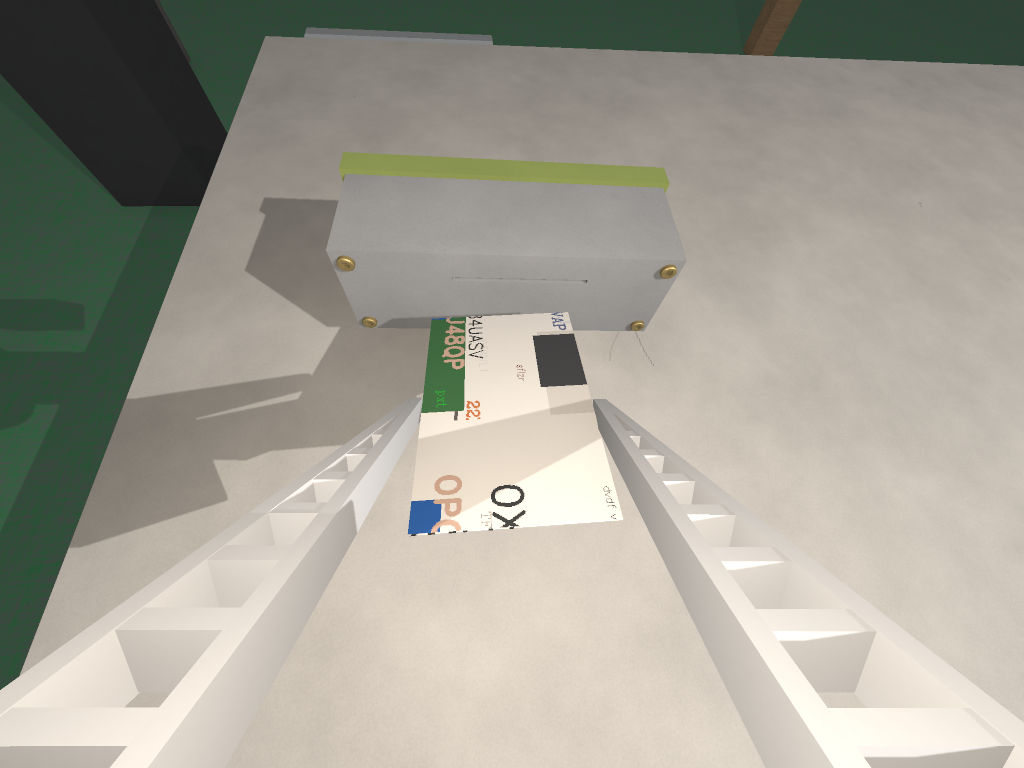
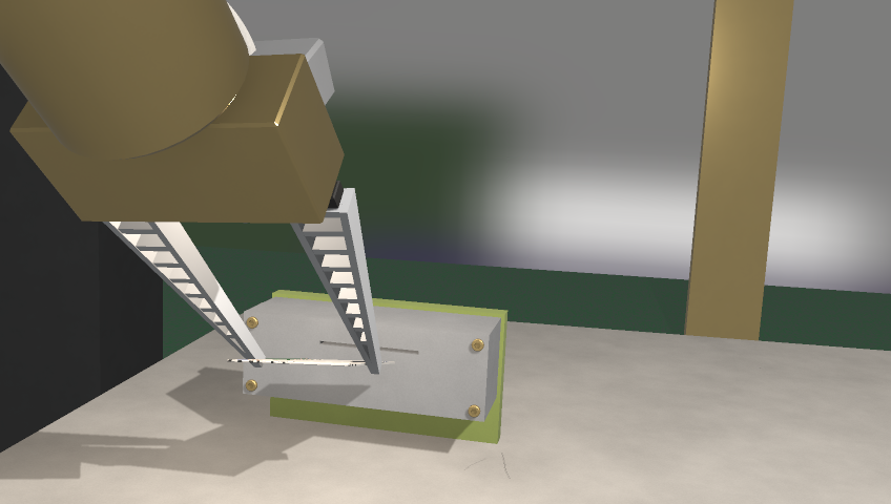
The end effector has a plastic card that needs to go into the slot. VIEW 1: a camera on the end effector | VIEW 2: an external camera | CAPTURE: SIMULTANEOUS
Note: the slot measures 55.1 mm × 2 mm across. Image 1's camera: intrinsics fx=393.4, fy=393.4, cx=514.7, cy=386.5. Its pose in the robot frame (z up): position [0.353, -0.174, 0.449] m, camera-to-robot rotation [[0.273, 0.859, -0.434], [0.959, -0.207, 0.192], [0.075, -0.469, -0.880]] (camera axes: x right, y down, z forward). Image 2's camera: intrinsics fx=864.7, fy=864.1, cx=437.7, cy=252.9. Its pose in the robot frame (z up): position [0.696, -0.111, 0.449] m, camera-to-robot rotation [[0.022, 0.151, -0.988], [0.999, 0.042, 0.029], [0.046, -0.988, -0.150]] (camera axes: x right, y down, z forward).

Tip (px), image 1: [500, 315]
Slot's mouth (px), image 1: [520, 280]
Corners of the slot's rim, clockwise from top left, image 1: [452, 277], [586, 280], [585, 283], [453, 280]
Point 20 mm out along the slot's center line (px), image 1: [523, 319]
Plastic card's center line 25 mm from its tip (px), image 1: [503, 359]
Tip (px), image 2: [344, 361]
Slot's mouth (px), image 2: [368, 347]
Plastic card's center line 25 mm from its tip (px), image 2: [330, 361]
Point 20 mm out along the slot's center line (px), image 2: [357, 357]
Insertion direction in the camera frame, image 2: [0.21, -0.14, 0.97]
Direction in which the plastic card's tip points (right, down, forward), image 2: [0.18, 0.11, 0.98]
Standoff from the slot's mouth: 15 mm
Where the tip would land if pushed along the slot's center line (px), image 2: [353, 353]
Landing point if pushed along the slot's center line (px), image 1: [499, 287]

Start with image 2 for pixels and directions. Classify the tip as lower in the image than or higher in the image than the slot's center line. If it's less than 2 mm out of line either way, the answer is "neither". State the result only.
Lower

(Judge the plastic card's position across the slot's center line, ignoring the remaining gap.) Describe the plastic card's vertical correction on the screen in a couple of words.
Move it up

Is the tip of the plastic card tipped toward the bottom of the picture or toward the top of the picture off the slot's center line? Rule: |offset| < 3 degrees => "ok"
Down

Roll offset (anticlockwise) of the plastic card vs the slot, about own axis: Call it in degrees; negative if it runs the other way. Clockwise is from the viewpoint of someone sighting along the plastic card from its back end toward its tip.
+4

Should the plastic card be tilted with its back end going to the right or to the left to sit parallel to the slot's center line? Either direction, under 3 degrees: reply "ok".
ok

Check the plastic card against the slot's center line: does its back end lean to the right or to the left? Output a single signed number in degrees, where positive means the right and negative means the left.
+2

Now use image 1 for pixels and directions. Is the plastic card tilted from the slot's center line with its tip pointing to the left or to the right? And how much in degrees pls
2 degrees left

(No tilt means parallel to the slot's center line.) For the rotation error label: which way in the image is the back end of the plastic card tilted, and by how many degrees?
Right, 2°

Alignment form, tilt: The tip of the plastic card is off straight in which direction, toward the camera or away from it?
The tip is off straight by 14° away from the camera.
